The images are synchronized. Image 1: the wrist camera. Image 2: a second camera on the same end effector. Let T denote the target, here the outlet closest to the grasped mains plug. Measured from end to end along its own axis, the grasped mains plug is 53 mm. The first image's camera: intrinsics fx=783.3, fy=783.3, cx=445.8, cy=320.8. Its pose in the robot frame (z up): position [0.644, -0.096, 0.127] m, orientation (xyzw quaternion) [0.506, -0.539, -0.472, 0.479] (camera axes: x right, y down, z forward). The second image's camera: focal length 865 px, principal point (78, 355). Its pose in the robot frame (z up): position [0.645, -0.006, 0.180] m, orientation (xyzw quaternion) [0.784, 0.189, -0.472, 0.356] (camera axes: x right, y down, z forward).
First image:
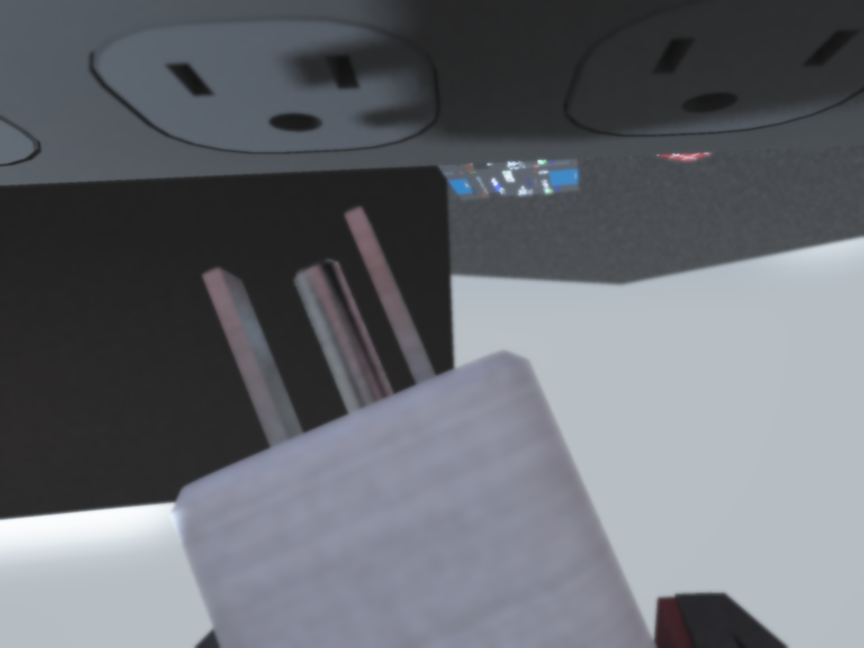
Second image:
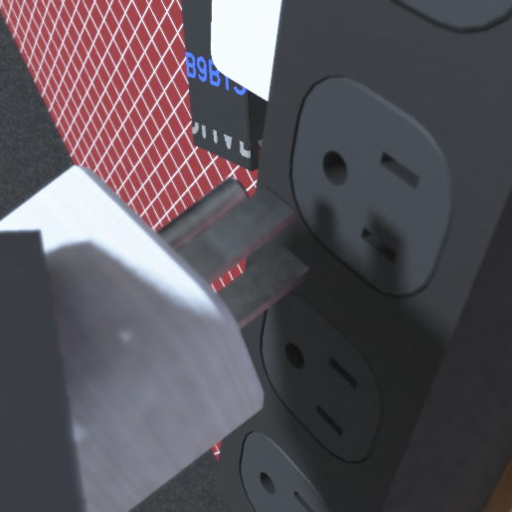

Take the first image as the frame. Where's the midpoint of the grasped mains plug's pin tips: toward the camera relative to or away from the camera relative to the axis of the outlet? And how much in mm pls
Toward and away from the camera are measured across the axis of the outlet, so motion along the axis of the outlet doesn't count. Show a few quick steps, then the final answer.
The first image: leading end at (301, 256), outlet at (281, 99)
The second image: leading end at (266, 210), outlet at (362, 189)
Let g be the gap along the axis, d the offset away from the first image's camera, and s the offset to the right in the first image
s ≈ 1.5 mm
In the first image it looks 13.9 mm out along the axis: 0.93 g + 0.36 d = 13.9
In the second image it looks -2.5 mm across the axis (down is positive): -0.87 d + 0.5 s = -2.5
Solving: g = 13.5 mm, d = 3.7 mm
Answer: Away, 3.7 mm
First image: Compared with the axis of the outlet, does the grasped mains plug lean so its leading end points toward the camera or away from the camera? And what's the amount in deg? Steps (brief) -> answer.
If it were straight, the grasped mains plug would be seen about 80° from end-on
It's seen about 75° from end-on
Its back end leans 80 - 75 = 5° toward the camera, so its leading end points away from the camera
Answer: Away, 5°
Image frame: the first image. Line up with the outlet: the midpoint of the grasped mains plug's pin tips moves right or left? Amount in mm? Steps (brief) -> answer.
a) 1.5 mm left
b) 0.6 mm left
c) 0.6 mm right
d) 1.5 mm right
Leading end at (301, 256), outlet at (281, 99)
Gap along the axis ≈ 13.5 mm
Pushed straight in, it lands at (298, 115)
Its miss has a component of 16.8 px right
Scale that way ≈ 11.09 px/mm
Offset = 16.8 / 11.09 = 1.5 mm
Answer: a
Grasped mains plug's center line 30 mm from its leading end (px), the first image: (428, 561)
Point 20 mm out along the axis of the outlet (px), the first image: (285, 322)
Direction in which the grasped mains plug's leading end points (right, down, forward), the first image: [-0.39, -0.91, 0.11]
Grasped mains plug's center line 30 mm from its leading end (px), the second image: (93, 342)
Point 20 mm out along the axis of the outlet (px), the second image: (245, 238)
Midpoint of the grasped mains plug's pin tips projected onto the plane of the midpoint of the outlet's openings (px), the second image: (342, 179)
